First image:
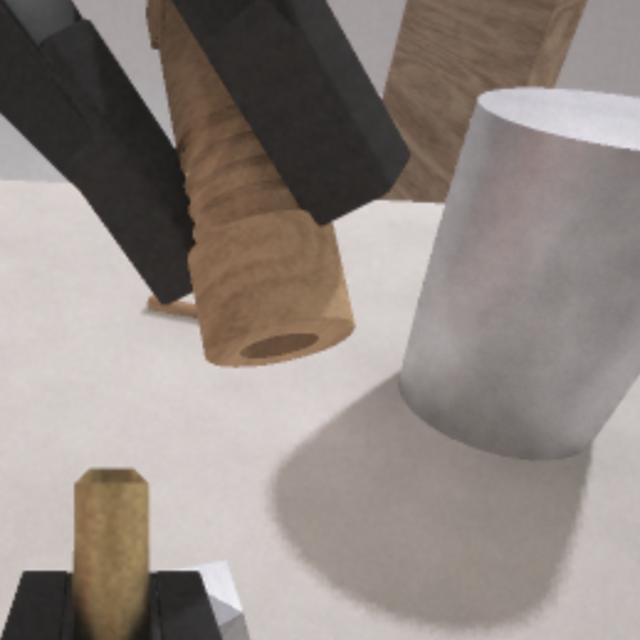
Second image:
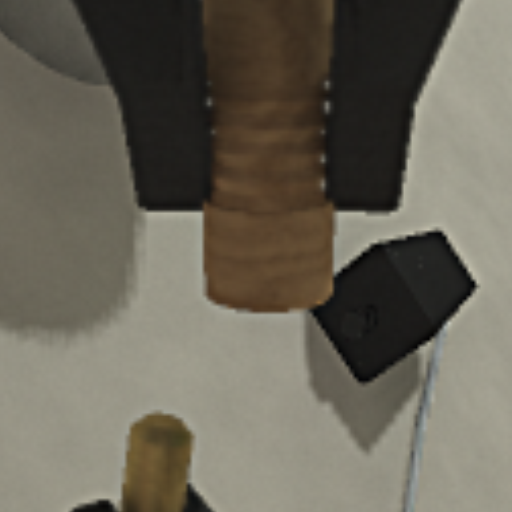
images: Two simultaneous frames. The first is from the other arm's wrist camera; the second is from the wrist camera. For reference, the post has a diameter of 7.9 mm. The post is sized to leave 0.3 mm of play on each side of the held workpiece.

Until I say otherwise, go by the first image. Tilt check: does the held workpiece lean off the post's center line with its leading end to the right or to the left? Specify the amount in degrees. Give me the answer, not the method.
9° right

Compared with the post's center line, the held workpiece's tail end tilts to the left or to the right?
Left

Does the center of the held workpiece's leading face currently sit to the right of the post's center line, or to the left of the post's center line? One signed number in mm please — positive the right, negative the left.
+18.0

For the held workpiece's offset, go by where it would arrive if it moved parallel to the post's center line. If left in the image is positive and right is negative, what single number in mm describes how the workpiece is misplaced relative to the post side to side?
-18.0 mm

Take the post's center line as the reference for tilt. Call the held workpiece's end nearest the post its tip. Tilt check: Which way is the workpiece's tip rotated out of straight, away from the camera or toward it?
The tip is rotated 5° toward the camera.

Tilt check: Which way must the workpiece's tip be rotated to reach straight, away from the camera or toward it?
The tip must be rotated 5° away from the camera.

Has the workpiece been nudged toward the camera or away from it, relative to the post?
Away from it

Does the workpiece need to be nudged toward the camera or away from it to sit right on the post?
Toward it

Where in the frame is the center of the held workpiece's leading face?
(279, 346)

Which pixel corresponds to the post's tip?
(111, 468)

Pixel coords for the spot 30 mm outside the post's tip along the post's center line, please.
(111, 191)

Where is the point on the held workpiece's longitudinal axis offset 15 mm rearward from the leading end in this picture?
(254, 220)

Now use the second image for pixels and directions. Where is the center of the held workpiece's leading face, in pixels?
(268, 293)

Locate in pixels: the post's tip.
(163, 420)

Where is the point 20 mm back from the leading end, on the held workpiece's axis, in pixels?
(268, 125)

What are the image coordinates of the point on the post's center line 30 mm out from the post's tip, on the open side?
(199, 162)

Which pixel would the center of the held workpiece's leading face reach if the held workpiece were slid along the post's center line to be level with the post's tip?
(250, 392)

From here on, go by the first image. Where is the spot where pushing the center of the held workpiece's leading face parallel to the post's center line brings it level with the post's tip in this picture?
(281, 468)
